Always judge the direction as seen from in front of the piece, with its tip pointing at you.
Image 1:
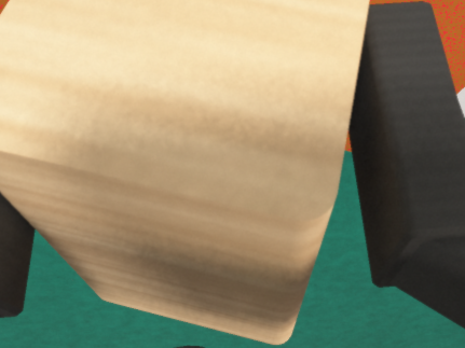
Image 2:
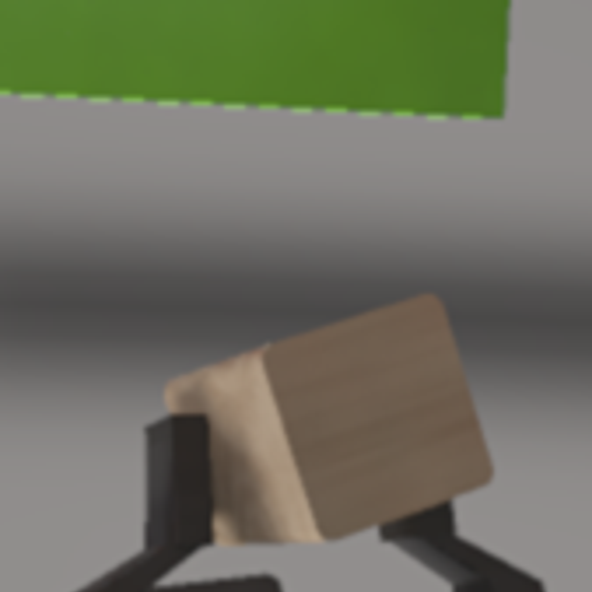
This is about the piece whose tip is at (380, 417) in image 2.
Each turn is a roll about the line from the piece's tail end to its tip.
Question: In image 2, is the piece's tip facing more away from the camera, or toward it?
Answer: toward
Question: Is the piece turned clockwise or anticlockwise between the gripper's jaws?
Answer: anticlockwise
